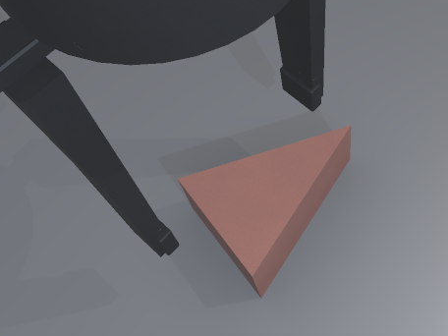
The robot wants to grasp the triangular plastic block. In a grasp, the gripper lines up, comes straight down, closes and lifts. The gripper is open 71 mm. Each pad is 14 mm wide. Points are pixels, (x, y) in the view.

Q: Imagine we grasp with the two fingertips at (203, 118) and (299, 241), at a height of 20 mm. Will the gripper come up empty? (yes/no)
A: no
